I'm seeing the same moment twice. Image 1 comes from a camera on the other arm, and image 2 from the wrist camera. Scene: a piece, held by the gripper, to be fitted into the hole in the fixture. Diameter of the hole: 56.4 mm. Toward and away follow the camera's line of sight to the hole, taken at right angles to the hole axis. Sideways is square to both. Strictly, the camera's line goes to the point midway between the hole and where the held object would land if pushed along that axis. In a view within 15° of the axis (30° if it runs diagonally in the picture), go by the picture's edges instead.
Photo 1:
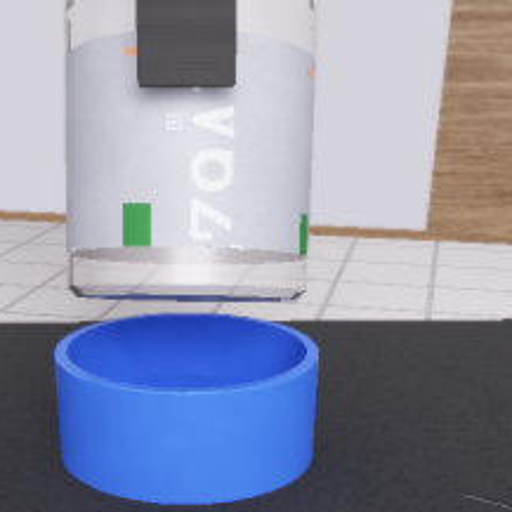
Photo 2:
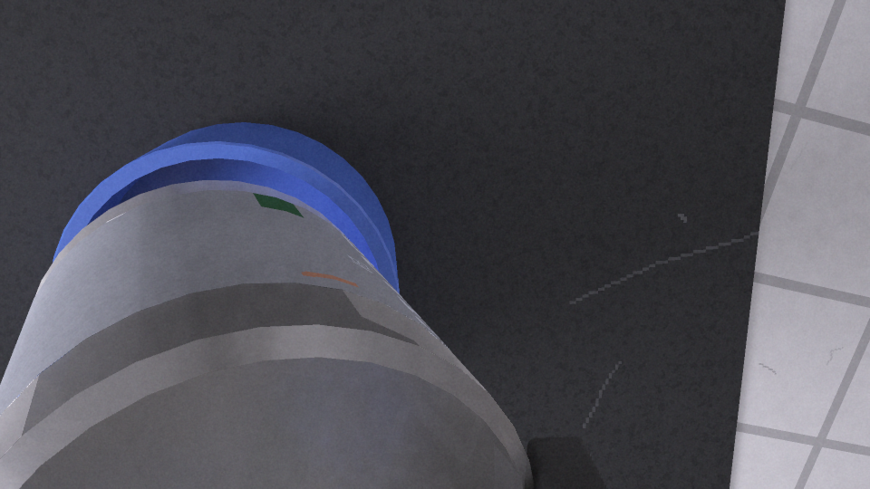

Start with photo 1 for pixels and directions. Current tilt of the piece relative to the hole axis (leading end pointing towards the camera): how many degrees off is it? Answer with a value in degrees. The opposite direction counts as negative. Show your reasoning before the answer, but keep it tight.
If it were straight, the piece would be seen about 75° from end-on
It's seen about 92° from end-on
Its rear end leans 92 - 75 = 17° further from the camera, so its leading end points nearer to the camera
So: +17

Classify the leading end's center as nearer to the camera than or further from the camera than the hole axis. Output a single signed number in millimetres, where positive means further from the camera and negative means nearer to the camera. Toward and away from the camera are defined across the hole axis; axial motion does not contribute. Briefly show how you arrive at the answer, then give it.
Photo 1: leading end at [186, 298], hole at [186, 347]
Photo 2: leading end at [215, 339], hole at [229, 312]
Let g be the gap along the axis, d the offset away from photo 1's camera, and s the offset to the right in photo 1
s ≈ 0.0 mm
In photo 1 it looks 11.0 mm out along the axis: 0.95 g + 0.3 d = 11.0
In photo 2 it looks 0.0 mm across the axis (right is positive): 0.87 d + 0.49 s = 0.0
Solving: g = 11.6 mm, d = 0.0 mm
So: 0.0
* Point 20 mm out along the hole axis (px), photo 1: [186, 261]
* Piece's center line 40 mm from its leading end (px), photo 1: [189, 112]
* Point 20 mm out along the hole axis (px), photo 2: [204, 362]
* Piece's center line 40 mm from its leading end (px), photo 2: [246, 478]
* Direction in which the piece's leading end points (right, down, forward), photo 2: [-0.36, -0.29, 0.89]
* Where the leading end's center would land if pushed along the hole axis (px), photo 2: [229, 313]
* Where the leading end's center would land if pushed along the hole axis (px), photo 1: [186, 347]

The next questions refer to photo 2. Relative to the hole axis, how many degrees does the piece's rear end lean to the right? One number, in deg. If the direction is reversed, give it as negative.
+15

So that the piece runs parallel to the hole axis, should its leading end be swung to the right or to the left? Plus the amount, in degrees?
Right, 15 deg
